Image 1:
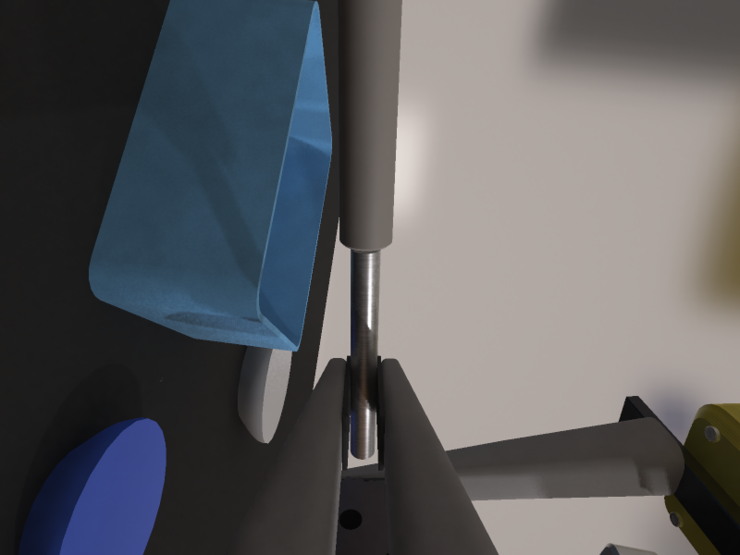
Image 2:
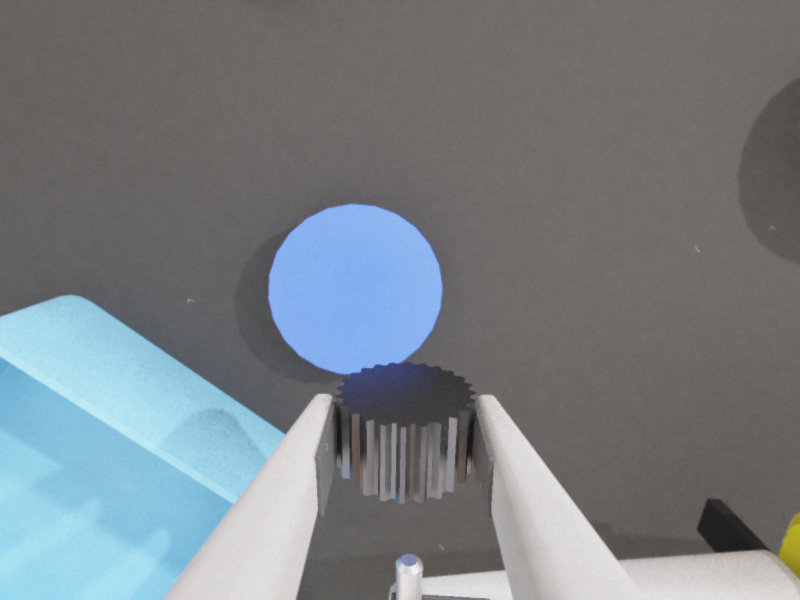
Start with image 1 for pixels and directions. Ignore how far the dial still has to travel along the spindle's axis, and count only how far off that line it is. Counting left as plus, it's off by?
3 mm
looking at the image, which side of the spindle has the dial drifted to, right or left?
left
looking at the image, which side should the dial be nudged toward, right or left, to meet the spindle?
right
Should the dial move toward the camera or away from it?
toward
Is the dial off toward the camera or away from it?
away
